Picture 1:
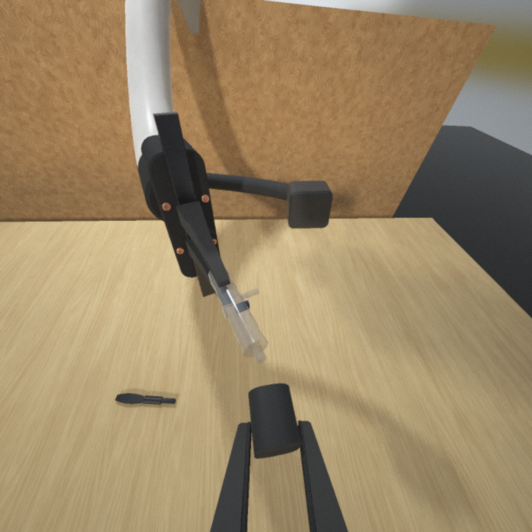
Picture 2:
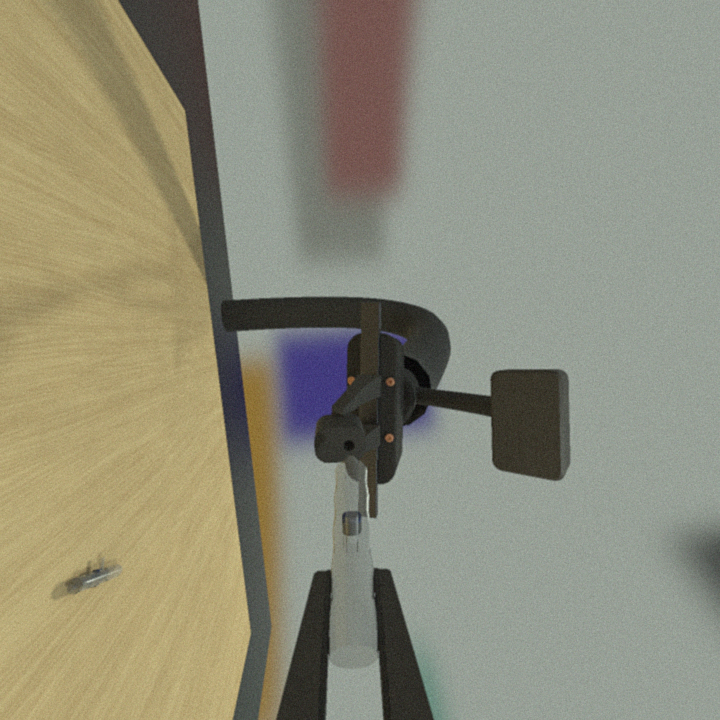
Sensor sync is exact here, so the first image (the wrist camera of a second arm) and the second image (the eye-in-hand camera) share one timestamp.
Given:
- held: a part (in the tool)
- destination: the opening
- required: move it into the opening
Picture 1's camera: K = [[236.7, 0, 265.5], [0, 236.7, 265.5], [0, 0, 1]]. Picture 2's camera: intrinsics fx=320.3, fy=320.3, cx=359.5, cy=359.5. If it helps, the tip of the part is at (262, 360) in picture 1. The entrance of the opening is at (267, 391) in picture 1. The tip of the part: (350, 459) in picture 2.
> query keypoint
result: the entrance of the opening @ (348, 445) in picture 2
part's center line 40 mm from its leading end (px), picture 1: (226, 290)
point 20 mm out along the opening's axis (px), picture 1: (259, 338)
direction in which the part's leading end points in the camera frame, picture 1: [0.45, 0.59, -0.67]
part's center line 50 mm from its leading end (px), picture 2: (353, 634)
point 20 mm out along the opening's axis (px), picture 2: (352, 471)
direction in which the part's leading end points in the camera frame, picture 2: [-0.04, -0.44, 0.90]
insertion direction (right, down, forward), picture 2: [-0.10, -0.15, 0.98]
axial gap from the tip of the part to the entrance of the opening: 11.0 mm
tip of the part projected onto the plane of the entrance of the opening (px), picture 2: (348, 446)
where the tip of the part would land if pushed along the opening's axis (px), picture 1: (266, 391)
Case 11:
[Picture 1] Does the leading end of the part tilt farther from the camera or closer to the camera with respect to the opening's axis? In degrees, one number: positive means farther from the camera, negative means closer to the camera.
-2
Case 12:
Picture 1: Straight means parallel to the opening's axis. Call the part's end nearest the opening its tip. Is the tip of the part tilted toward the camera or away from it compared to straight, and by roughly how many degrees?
Toward the camera, 2°
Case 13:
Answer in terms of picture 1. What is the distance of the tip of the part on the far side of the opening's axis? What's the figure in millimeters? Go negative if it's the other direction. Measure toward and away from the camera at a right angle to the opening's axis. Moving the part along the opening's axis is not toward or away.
0.0
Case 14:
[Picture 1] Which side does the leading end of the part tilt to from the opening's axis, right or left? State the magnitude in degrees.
right, 18°
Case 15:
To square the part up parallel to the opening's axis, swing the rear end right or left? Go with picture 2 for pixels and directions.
right
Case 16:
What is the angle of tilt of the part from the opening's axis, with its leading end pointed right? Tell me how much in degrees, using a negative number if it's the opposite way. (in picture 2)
5
